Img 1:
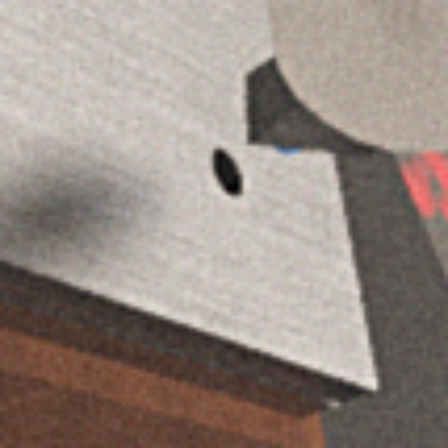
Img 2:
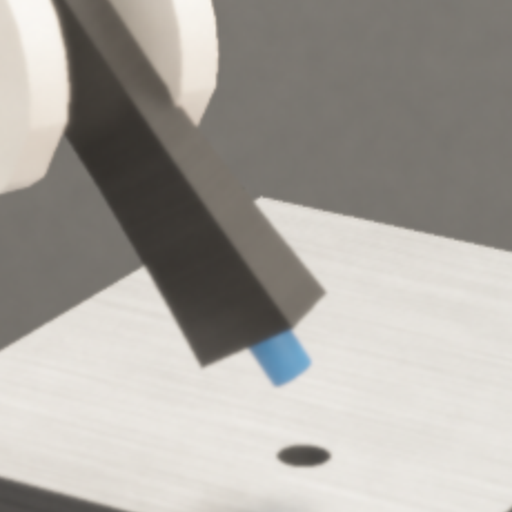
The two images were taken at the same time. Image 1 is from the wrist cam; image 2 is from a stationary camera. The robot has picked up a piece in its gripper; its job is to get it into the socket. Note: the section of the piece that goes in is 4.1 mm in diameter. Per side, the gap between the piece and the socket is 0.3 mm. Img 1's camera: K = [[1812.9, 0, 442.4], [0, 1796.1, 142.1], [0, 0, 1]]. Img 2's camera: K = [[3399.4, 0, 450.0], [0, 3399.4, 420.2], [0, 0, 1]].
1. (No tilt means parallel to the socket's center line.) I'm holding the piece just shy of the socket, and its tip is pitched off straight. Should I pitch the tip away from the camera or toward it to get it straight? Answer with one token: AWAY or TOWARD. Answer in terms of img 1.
TOWARD
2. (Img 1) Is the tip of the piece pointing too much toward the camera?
No
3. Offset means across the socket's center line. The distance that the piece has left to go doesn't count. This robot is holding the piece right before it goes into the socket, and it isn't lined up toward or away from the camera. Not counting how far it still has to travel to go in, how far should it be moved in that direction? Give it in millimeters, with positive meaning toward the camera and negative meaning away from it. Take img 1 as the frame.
-1.0 mm
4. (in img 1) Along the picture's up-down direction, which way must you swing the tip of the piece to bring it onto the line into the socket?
Upward
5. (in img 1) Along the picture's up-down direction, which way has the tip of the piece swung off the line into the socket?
Downward
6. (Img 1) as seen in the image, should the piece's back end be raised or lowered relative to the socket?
it should be lowered.
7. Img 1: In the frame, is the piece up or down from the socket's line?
It's up from the line in the frame.
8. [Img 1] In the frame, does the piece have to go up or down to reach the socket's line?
It has to go down in the frame.
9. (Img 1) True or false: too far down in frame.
False
